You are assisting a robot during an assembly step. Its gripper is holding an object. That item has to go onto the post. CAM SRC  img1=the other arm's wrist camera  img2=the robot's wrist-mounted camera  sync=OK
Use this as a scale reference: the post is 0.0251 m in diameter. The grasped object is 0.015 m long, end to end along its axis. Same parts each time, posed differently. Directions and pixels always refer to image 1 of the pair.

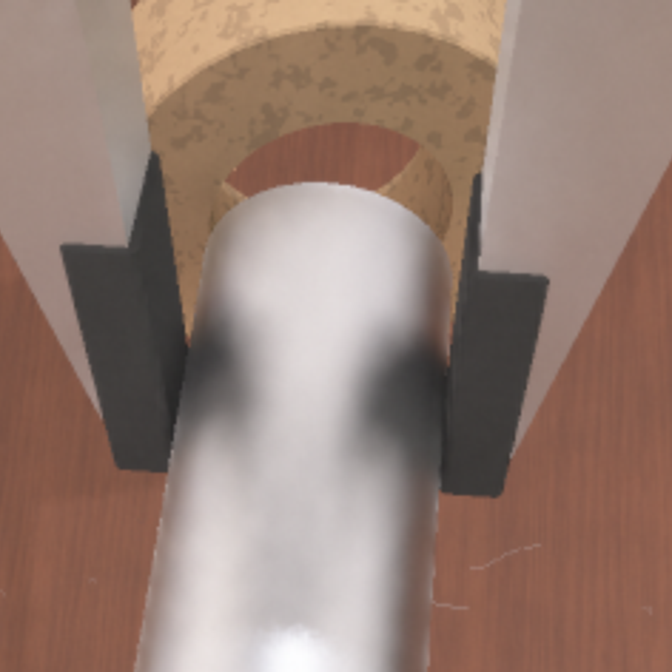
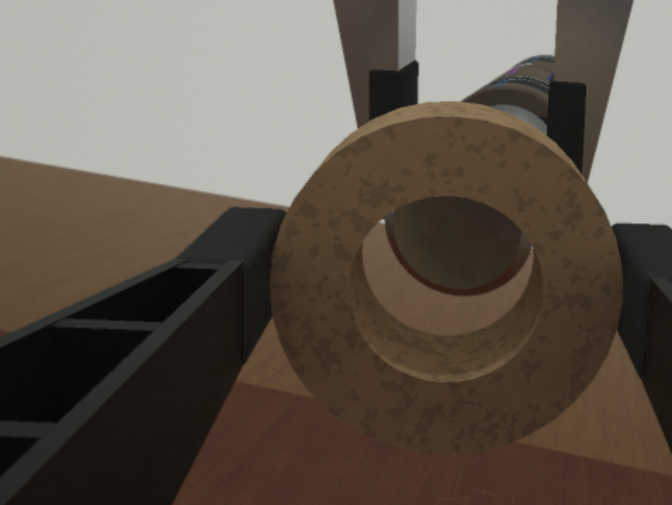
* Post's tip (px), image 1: (329, 264)
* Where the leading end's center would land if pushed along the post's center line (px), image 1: (325, 279)

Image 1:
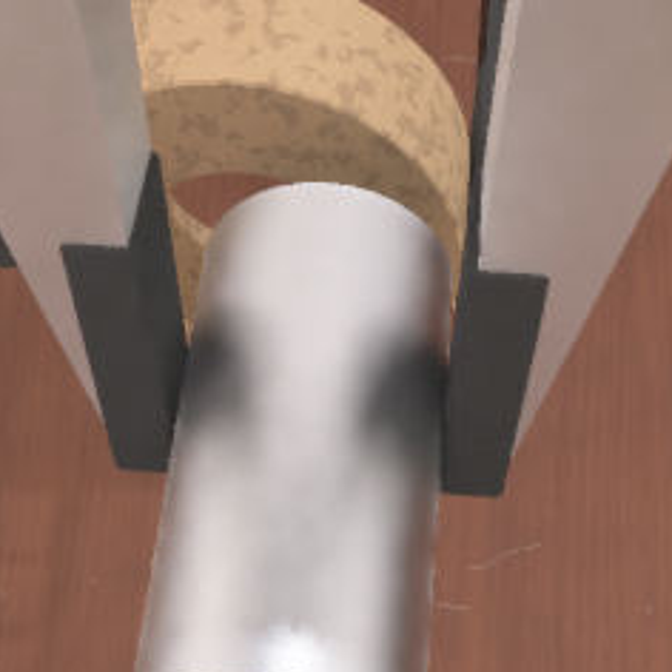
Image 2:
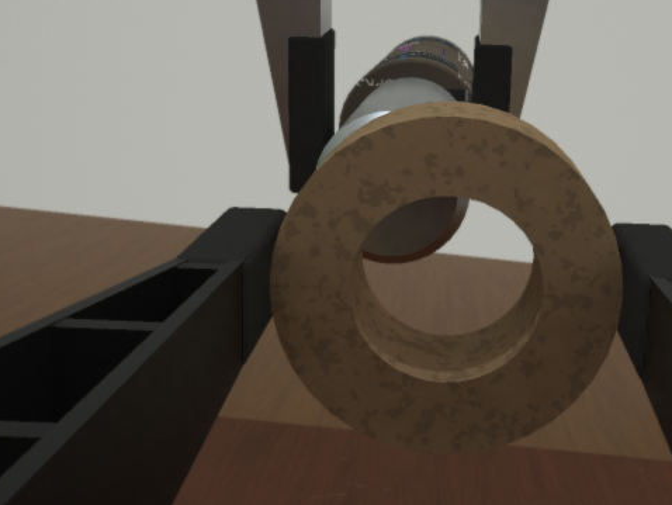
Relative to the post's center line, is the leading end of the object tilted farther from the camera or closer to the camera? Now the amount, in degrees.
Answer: 0.0°
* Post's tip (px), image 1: (329, 264)
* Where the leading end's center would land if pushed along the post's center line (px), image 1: (243, 309)

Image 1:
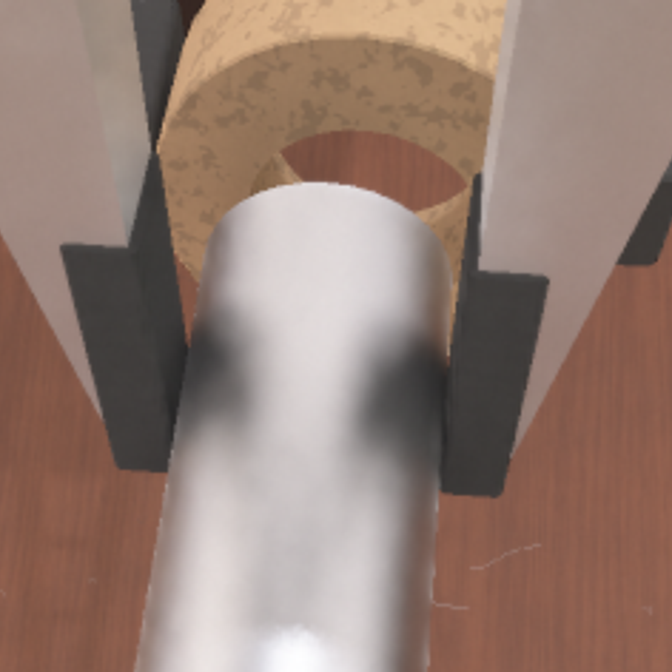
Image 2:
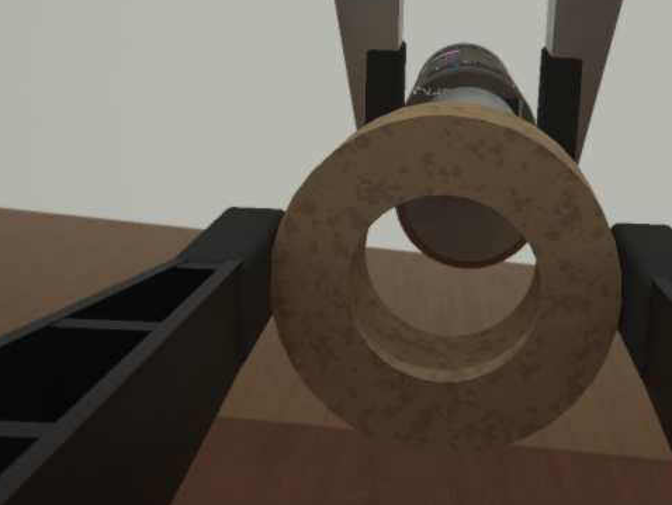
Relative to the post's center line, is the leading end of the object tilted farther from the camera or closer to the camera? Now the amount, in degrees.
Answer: 0.5° farther
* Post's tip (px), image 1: (329, 264)
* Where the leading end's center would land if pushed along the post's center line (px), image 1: (356, 305)
